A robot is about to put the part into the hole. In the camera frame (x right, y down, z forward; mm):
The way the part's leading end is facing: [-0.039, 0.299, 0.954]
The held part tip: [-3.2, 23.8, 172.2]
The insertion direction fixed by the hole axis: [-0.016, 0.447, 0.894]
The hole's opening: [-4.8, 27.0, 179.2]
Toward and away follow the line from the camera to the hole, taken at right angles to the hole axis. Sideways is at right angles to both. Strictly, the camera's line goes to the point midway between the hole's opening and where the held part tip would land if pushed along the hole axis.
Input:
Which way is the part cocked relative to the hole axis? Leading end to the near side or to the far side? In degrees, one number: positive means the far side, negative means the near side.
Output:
9.2
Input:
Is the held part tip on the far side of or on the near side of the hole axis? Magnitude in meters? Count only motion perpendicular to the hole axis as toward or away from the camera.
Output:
Near side, 0.0002 m
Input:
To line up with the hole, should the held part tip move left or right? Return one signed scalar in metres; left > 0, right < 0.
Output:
0.0015
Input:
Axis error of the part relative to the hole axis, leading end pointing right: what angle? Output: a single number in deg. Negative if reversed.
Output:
-1.1
